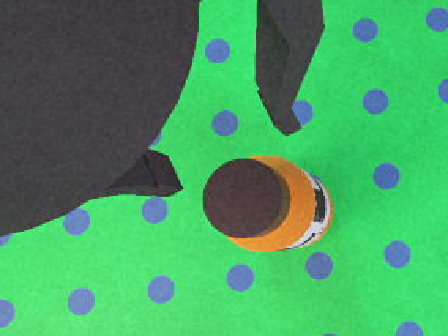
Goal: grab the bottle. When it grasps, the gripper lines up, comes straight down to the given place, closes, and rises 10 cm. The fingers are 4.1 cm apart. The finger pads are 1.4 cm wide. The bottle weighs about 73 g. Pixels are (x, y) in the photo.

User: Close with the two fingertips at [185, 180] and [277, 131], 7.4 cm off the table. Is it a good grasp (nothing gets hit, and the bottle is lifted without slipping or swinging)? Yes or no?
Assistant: No
